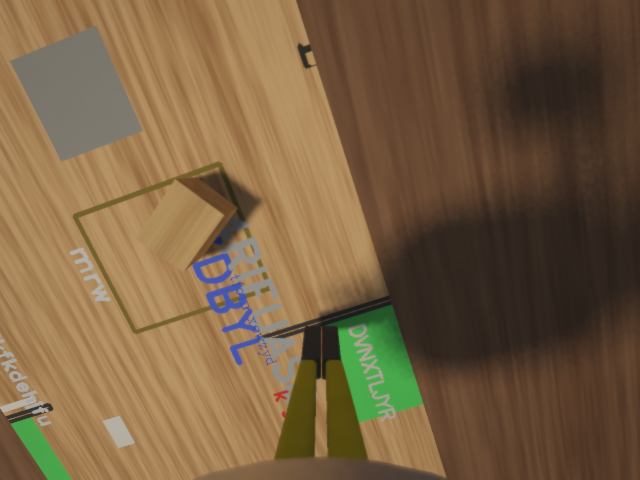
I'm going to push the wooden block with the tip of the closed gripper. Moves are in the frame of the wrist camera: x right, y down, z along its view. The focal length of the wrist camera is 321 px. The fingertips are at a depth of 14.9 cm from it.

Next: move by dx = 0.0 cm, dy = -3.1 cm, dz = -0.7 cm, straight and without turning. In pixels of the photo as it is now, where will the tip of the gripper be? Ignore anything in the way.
(322, 270)

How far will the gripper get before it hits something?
All the way

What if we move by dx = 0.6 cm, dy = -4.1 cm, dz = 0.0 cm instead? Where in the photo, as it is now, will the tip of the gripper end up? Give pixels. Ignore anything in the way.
(333, 246)

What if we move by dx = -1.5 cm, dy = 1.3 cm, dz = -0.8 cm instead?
(287, 370)

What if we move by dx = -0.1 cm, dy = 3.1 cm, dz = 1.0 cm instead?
(318, 391)

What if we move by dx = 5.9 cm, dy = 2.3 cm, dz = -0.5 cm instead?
(452, 389)
